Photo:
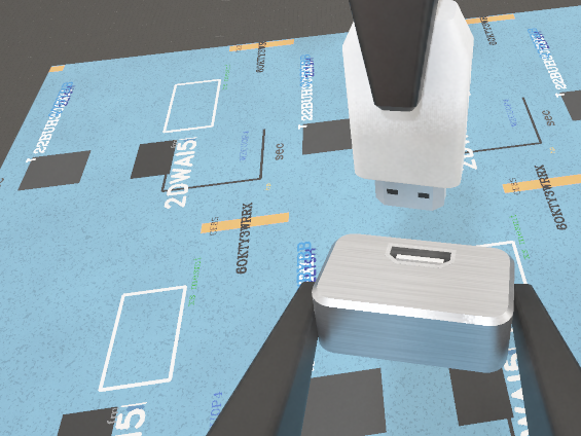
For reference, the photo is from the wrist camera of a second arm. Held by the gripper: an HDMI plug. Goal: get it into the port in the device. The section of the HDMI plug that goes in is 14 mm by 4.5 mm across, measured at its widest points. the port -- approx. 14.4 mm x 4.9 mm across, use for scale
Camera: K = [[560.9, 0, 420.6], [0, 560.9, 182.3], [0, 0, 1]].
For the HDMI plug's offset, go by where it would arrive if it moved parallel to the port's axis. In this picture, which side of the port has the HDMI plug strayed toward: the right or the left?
It has strayed toward the left.
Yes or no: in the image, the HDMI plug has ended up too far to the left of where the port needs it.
Yes
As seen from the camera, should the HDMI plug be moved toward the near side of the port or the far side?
far
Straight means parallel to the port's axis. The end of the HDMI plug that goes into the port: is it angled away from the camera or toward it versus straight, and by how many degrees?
Away from the camera, 10.8°
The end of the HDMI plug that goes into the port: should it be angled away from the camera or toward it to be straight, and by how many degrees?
Toward the camera, 10.8°
